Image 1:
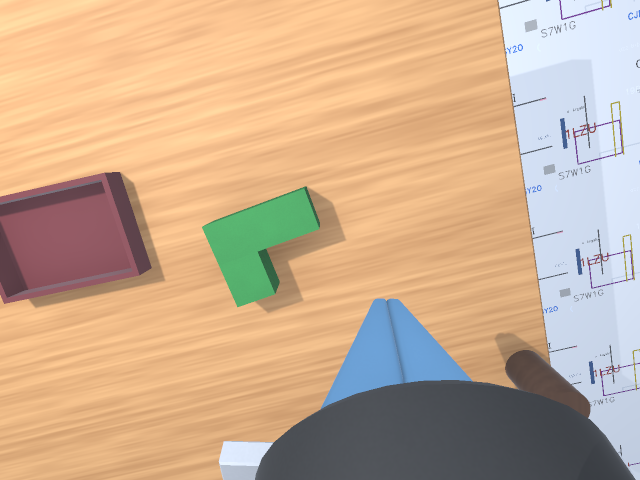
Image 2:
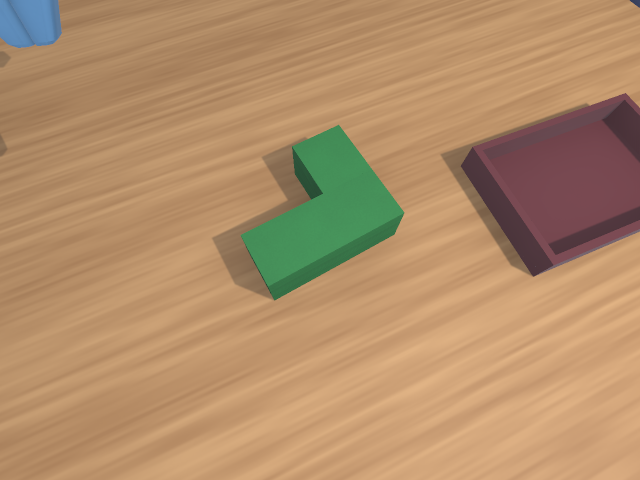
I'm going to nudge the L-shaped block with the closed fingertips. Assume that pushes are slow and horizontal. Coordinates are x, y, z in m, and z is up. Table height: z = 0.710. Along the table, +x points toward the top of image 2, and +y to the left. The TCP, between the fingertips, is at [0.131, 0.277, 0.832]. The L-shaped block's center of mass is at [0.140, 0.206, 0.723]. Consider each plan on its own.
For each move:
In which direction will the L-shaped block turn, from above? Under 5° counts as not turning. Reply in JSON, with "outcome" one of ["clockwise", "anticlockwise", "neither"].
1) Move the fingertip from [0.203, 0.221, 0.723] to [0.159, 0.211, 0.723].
{"outcome": "neither"}
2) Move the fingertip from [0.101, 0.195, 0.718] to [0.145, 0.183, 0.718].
{"outcome": "anticlockwise"}
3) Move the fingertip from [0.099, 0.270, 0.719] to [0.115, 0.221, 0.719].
{"outcome": "anticlockwise"}
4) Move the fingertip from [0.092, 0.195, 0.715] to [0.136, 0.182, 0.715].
{"outcome": "anticlockwise"}
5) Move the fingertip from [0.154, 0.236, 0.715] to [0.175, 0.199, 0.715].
{"outcome": "clockwise"}
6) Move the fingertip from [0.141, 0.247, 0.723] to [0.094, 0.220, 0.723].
{"outcome": "anticlockwise"}
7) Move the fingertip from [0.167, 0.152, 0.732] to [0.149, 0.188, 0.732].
{"outcome": "neither"}
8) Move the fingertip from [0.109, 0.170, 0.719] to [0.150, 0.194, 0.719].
{"outcome": "anticlockwise"}
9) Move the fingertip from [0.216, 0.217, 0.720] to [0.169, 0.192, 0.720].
{"outcome": "clockwise"}
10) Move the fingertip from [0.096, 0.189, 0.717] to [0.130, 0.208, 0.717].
{"outcome": "clockwise"}
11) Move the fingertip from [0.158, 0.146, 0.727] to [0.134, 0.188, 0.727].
{"outcome": "clockwise"}
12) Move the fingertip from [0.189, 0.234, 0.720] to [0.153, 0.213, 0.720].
{"outcome": "neither"}
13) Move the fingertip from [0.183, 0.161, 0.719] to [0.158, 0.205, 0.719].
{"outcome": "anticlockwise"}
